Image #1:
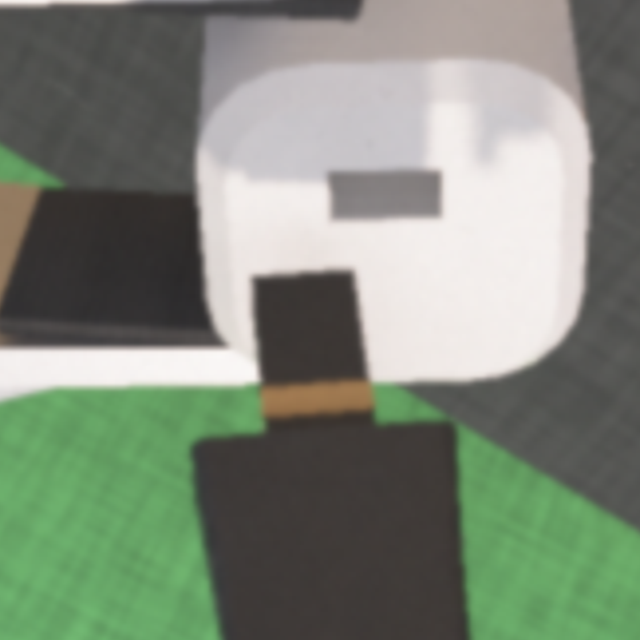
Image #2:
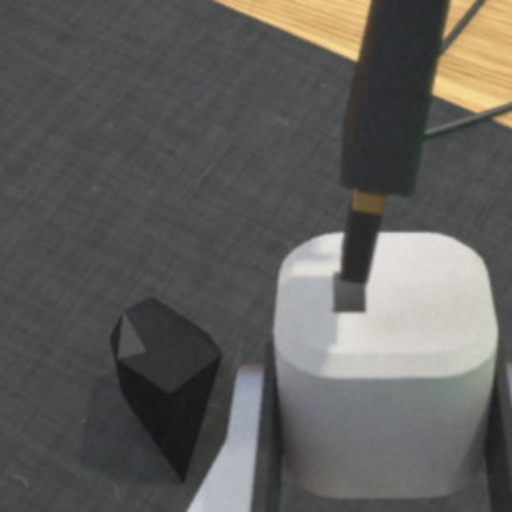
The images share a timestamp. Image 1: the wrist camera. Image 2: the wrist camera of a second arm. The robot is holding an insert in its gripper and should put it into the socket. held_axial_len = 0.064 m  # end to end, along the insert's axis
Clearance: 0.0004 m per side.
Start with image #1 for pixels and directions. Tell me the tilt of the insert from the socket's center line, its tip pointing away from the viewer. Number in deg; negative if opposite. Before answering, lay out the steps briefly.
Tip at (302, 286)
20 mm back along its center line: (331, 527)
If it were straight, that would be at (301, 492)
The difference has a component of 40.5 px away from the viewer
At about 11.75 px/mm, that's 40.5 / 11.75 = 3.4 mm
Its rear end leans asin(3.4 / 20) = 10° that way, so its tip points toward the viewer
Final answer: -10
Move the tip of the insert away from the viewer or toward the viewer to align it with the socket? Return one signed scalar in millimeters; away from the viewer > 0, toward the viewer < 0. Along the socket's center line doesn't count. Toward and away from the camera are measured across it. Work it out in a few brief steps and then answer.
Image #1: tip at (302, 286), socket at (386, 196)
Image #2: tip at (353, 266), socket at (349, 291)
Let g be the gap along the axis, d the offset away from image #1's camera, and s the offset to the right in image #1
s ≈ -5.8 mm
In image #1 it looks 5.8 mm out along the axis: 0.59 g + 0.81 d + 0.02 s = 5.8
In image #2 it looks 2.9 mm out along the axis: 0.75 g - 0.02 d + 0.66 s = 2.9
Solving: g = 9.0 mm, d = 0.8 mm
Final answer: -0.8
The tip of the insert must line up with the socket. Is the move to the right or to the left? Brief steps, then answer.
Tip at (302, 286), socket at (386, 196)
Gap along the axis ≈ 9.1 mm
Pushed straight in, it lands at (302, 205)
Its miss has a component of 83.4 px to the left
Scale that way ≈ 14.25 px/mm
Offset = 83.4 / 14.25 = 5.9 mm
Final answer: Right
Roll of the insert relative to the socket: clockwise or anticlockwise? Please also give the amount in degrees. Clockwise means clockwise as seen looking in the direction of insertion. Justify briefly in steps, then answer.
Across its tip, its midline runs from (249, 290) to (354, 283)
Matched to the socket, that would run from (249, 291) to (354, 282)
So it's rolled about 1° clockwise
Final answer: 1° clockwise
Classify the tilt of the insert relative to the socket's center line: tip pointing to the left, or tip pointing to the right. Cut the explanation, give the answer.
Left
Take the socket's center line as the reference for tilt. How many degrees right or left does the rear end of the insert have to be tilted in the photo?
5° left.
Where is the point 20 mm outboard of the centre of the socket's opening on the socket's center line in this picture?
(393, 384)
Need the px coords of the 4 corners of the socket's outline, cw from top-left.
(328, 172), (443, 169), (443, 218), (330, 222)
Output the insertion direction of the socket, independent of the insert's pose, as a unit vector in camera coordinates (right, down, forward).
[0.00, -0.69, 0.72]
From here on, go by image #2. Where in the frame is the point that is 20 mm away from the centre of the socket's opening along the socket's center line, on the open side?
(347, 162)
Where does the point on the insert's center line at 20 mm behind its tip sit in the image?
(384, 115)
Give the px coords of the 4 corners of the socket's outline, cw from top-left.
(333, 271), (365, 271), (365, 312), (332, 312)
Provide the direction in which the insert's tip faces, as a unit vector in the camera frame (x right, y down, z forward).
[-0.17, 0.84, 0.51]
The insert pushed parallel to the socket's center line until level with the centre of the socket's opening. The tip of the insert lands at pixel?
(354, 322)
